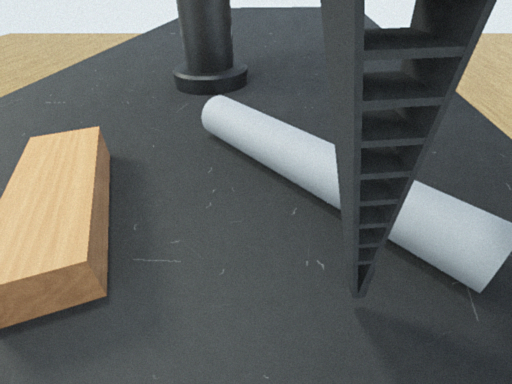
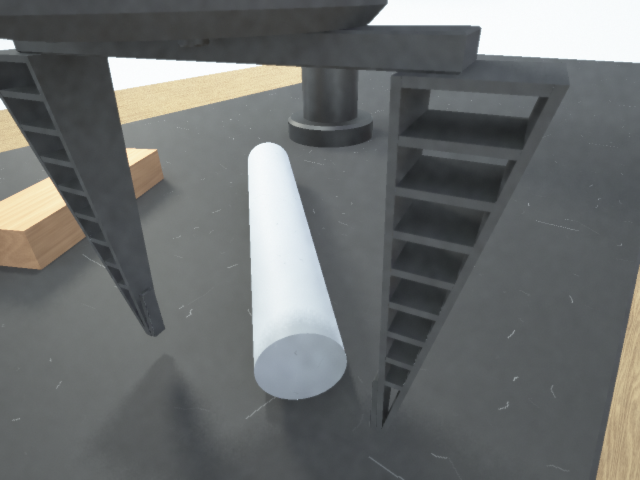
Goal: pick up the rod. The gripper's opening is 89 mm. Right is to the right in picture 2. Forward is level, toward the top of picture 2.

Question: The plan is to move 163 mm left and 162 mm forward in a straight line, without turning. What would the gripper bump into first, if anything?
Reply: The rod
